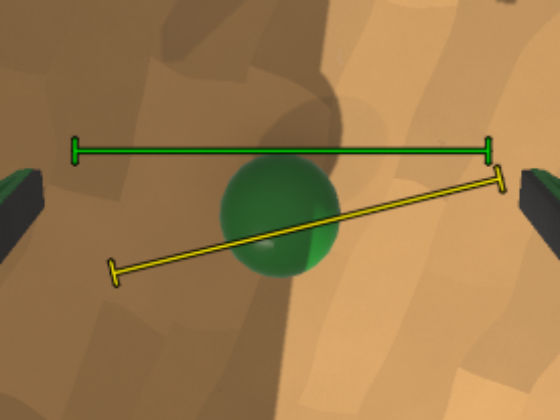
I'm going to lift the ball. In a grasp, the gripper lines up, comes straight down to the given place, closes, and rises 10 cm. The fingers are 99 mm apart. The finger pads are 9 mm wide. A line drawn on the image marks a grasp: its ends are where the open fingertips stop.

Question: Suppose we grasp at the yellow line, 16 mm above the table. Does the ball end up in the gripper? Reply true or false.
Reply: true
